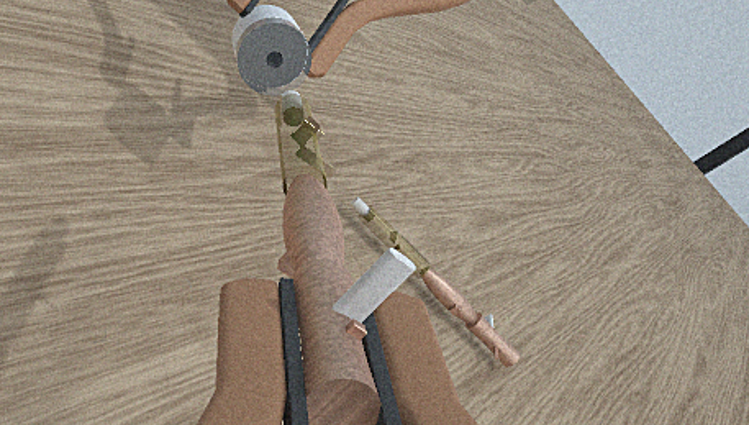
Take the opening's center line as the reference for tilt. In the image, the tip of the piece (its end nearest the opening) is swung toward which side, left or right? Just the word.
right
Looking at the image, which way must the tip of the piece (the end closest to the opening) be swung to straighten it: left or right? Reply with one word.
left
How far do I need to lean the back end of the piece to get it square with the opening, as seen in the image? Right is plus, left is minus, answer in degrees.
3.4°
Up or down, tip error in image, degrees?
Up 4.1°
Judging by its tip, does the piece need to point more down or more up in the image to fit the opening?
down
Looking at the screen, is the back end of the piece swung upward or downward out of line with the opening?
downward
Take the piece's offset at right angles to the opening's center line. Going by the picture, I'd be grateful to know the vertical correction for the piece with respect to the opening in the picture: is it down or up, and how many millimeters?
Down, 3.1 mm
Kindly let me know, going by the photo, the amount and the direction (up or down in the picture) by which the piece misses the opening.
Up, 3.1 mm
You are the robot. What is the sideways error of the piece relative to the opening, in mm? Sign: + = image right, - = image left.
-1.5 mm
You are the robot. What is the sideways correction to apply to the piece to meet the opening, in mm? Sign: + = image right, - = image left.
+1.5 mm
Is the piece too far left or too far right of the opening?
left
